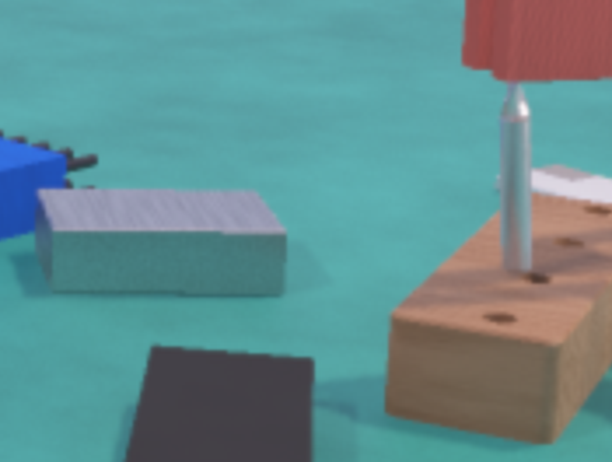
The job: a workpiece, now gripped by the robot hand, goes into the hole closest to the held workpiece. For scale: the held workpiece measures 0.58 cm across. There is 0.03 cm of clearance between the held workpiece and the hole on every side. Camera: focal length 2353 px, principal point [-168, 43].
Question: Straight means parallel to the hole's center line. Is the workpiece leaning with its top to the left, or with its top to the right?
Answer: Top to the left
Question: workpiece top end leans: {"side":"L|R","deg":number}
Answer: {"side":"L","deg":5}
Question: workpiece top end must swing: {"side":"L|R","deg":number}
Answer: {"side":"R","deg":5}
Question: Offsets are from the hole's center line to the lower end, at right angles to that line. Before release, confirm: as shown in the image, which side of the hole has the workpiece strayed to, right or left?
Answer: Left
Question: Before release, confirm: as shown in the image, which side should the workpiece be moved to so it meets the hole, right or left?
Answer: Right
